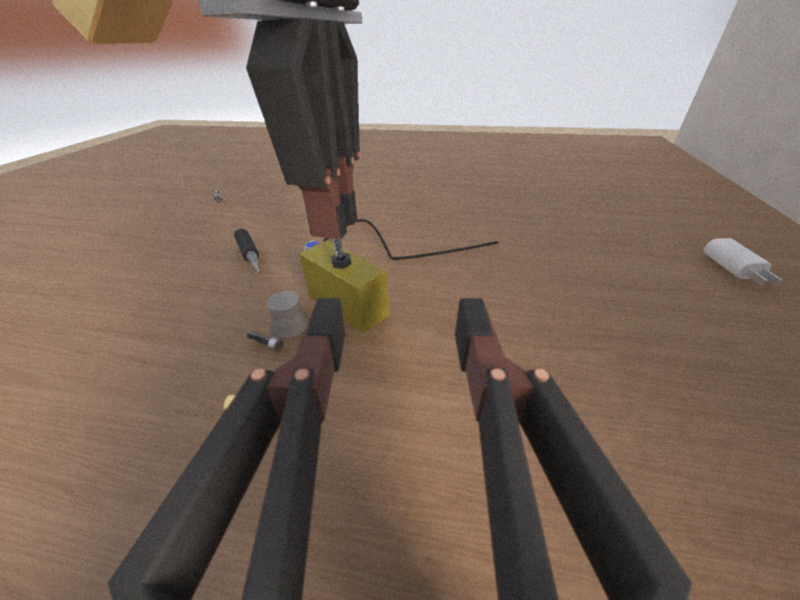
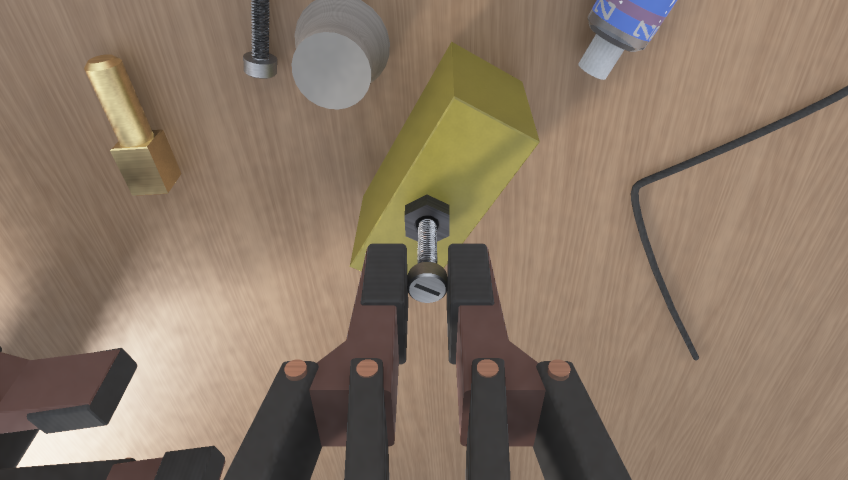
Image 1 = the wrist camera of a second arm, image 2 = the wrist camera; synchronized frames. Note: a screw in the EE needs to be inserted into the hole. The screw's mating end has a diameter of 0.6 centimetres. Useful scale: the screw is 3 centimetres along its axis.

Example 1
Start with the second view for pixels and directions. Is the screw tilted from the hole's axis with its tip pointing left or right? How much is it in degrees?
left, 1 degree
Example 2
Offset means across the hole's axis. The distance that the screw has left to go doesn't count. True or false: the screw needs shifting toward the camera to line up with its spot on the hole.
False
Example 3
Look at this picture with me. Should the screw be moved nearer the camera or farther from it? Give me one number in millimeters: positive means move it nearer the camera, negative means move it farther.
-1.0 mm
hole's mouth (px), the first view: (340, 257)
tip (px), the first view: (339, 255)
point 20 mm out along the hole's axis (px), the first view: (337, 234)
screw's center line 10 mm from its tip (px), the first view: (337, 244)
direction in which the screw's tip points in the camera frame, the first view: [0.02, 0.79, 0.61]
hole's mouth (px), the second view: (427, 225)
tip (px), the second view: (427, 225)
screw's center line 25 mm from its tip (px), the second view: (427, 278)
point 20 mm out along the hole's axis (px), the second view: (426, 266)
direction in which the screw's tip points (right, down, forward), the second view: [0.00, -0.63, 0.78]
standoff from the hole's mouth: 1.3 mm
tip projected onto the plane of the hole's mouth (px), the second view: (427, 223)
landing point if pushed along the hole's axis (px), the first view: (339, 257)
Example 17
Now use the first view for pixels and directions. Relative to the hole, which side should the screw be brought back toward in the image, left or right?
Right
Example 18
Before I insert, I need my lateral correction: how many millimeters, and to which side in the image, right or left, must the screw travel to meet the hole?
0.8 mm, right
